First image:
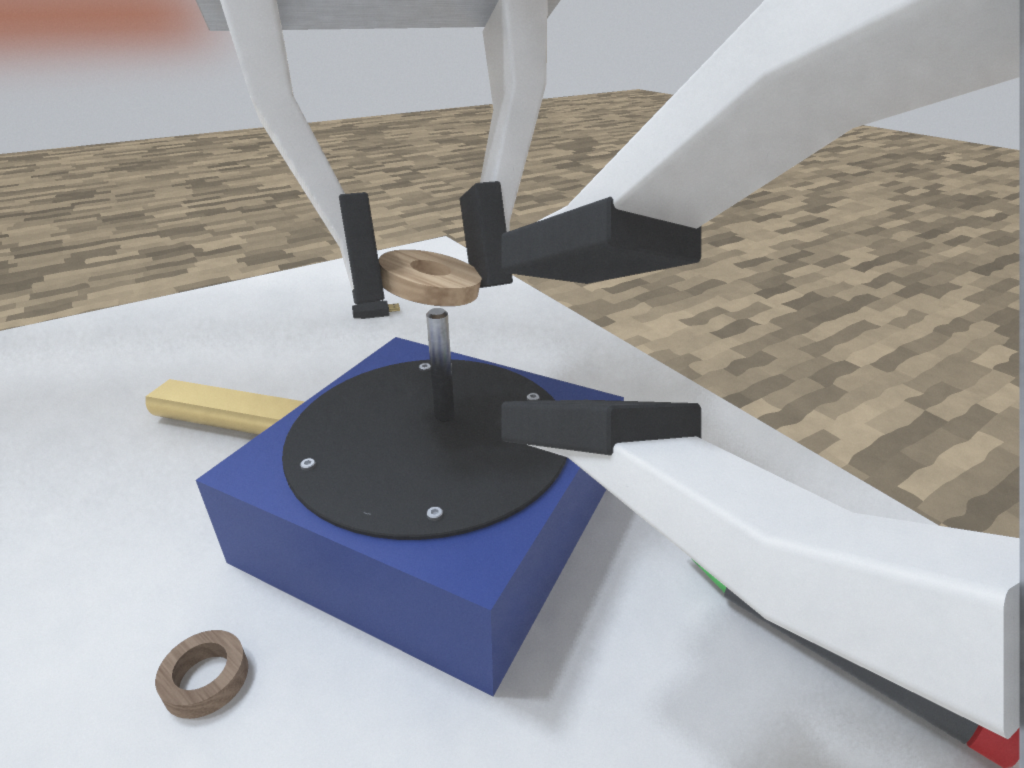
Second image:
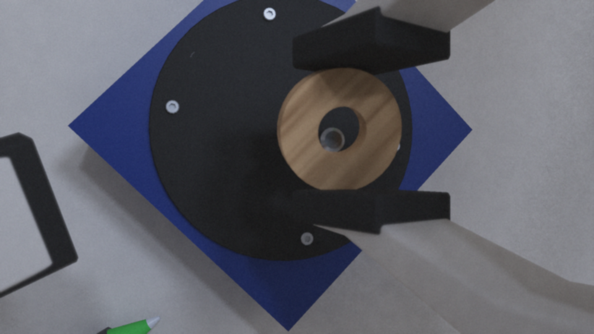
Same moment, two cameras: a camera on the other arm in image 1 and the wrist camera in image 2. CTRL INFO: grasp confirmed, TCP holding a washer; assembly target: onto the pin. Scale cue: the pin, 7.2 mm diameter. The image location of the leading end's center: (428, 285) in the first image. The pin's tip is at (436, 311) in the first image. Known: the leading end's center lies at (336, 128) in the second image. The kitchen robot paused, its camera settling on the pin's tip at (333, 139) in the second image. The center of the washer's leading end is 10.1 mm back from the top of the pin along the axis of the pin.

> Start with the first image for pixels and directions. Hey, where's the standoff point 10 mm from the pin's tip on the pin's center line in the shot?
(434, 282)
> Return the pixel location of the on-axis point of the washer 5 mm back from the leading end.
(430, 270)
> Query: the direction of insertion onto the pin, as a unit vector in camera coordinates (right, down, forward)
[0.00, 0.84, 0.54]
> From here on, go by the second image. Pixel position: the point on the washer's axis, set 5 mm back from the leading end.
(341, 131)
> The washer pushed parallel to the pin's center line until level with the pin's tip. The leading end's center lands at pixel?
(326, 131)
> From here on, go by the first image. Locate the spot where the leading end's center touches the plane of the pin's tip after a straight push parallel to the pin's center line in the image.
(430, 314)
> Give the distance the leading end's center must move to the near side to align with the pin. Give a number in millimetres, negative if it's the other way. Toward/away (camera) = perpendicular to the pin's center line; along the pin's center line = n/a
-2.4
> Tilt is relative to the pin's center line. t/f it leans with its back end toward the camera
false
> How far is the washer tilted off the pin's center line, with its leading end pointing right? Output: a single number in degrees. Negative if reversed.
-13
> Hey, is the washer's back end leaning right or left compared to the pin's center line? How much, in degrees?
Right, 13°
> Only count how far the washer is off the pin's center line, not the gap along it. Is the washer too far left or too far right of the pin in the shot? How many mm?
Left, 2.1 mm
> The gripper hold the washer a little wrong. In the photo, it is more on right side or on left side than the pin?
Left side
